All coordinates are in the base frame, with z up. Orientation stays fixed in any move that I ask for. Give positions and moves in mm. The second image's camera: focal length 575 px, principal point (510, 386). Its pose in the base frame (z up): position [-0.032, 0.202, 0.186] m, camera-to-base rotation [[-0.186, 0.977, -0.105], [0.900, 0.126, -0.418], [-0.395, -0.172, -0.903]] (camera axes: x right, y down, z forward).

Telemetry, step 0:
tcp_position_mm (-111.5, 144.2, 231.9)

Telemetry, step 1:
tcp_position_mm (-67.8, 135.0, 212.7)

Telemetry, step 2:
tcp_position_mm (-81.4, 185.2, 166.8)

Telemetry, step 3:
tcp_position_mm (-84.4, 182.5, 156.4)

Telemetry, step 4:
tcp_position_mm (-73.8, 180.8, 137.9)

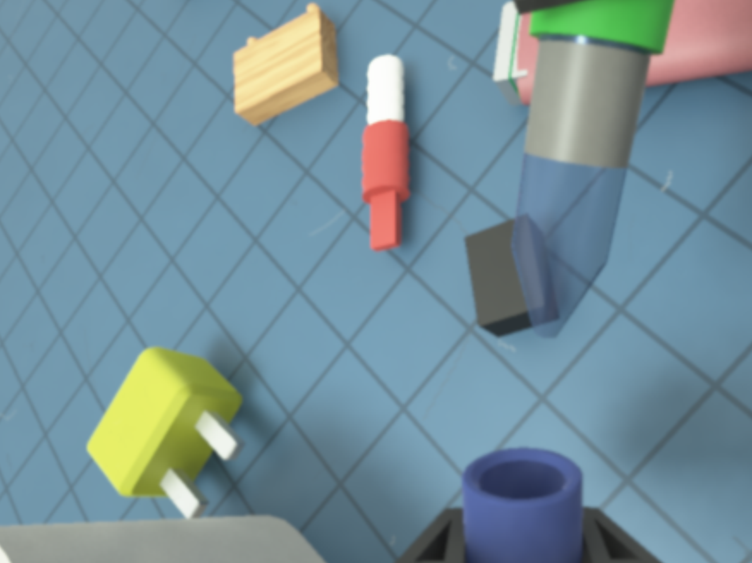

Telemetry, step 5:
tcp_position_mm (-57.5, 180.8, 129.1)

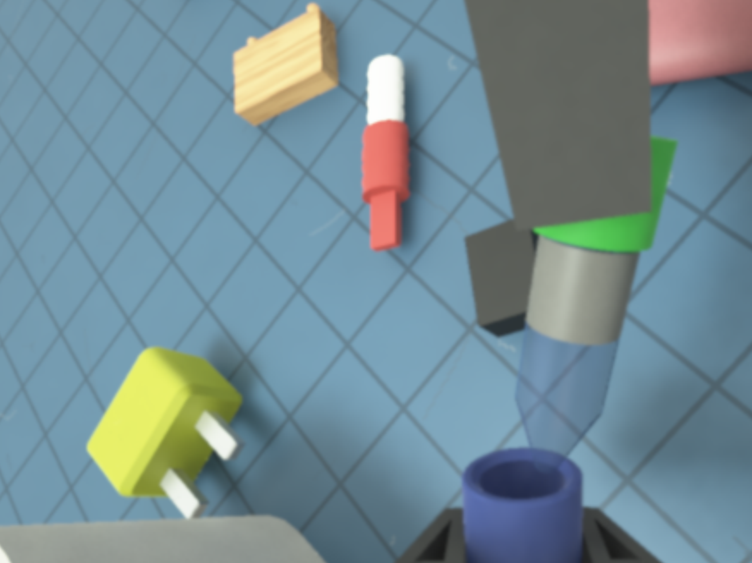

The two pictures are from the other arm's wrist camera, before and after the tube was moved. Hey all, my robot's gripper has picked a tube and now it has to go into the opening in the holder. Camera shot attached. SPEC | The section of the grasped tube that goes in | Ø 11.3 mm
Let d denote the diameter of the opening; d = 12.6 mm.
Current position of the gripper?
(-57.5, 180.8, 129.1)

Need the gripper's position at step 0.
(-111.5, 144.2, 231.9)
